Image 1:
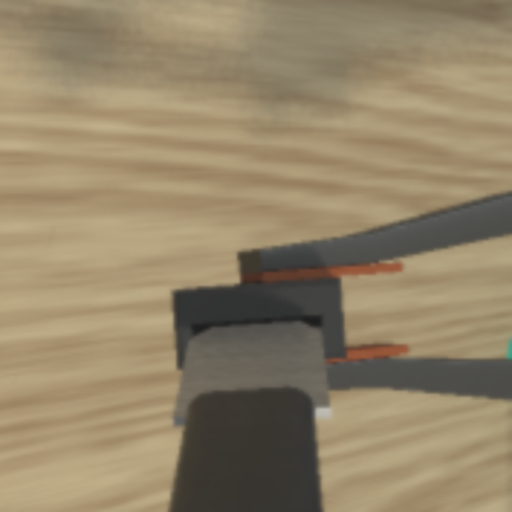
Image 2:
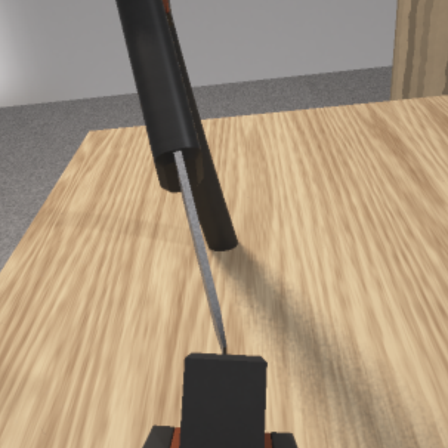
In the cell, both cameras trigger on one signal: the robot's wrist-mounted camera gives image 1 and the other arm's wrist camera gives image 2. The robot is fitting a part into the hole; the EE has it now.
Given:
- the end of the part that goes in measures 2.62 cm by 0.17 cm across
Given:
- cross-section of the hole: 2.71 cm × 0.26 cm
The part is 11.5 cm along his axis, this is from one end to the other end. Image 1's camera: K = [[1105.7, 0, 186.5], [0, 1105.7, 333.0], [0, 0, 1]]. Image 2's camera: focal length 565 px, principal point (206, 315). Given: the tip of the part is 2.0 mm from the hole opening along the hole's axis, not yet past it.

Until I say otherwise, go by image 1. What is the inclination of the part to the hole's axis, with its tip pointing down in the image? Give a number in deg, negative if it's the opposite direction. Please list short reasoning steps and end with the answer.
Tip at (255, 326)
50 mm back along its center line: (250, 427)
If it were straight, that would be at (254, 340)
The difference has a component of 88.5 px down in the image
At about 6.18 px/mm, that's 88.5 / 6.18 = 14.3 mm
Its back end leans asin(14.3 / 50) = 17° that way, so its tip points up in the image
Final answer: -17
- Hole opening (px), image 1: (256, 325)
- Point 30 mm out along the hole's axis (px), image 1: (256, 332)
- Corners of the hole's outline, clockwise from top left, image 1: (191, 324), (322, 314), (323, 327), (192, 336)
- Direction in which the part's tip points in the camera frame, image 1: [0.07, -0.33, 0.94]
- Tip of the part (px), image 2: (225, 352)
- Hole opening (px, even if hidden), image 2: (224, 361)
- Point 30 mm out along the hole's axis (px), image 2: (230, 238)
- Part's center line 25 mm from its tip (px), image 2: (200, 254)
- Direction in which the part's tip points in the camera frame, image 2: [0.23, 0.95, -0.21]
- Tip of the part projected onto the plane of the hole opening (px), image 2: (224, 361)
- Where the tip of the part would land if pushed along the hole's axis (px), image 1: (255, 325)
